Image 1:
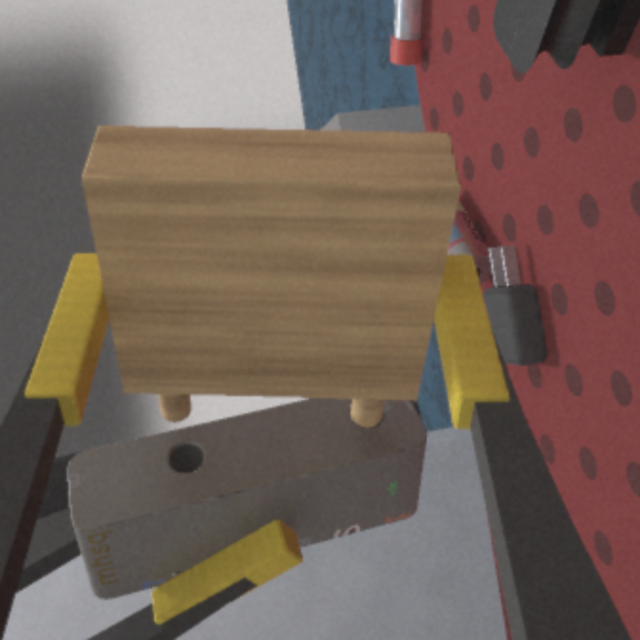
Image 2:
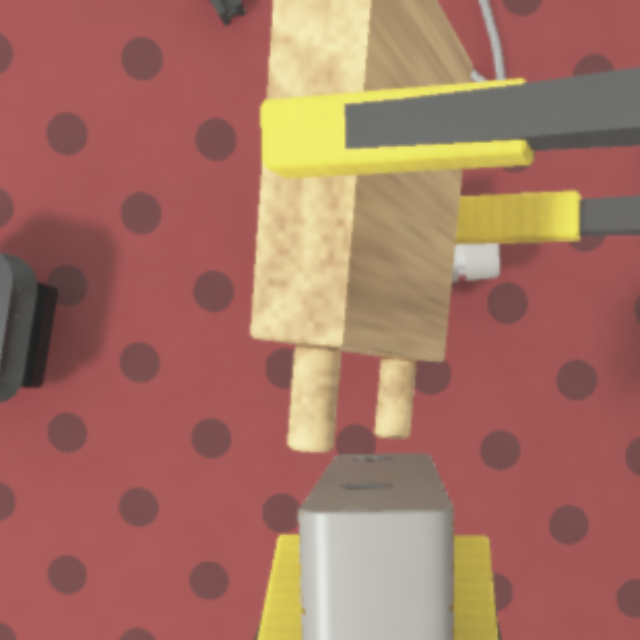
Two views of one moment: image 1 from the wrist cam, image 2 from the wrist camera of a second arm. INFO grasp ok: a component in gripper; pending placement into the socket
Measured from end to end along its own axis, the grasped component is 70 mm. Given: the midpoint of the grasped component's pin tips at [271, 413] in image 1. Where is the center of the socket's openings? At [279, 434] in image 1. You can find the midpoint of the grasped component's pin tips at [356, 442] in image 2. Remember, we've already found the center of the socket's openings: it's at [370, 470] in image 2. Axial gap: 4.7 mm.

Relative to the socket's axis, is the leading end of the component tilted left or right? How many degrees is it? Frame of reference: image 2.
left, 6°
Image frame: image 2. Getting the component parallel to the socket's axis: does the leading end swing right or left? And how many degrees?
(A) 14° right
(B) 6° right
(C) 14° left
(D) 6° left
B
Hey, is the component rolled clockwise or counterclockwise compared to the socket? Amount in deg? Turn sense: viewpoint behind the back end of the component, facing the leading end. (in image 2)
clockwise, 17°
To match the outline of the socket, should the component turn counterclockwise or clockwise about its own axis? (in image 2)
counterclockwise
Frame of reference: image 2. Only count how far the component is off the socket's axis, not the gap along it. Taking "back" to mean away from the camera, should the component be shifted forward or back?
back
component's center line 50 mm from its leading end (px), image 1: [271, 243]
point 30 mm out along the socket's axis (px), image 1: [276, 333]
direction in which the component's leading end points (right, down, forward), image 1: [-0.01, 0.75, 0.66]
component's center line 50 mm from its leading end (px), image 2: [383, 127]
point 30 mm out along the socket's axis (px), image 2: [367, 286]
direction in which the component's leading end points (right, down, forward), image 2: [-0.10, 0.99, 0.13]
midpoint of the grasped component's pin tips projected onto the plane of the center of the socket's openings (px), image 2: [357, 471]
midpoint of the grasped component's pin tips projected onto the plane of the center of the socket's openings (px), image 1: [271, 427]
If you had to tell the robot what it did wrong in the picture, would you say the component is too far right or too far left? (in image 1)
I'd say it's too far left.
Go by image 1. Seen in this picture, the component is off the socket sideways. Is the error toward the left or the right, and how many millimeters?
Toward the left, 1.6 mm
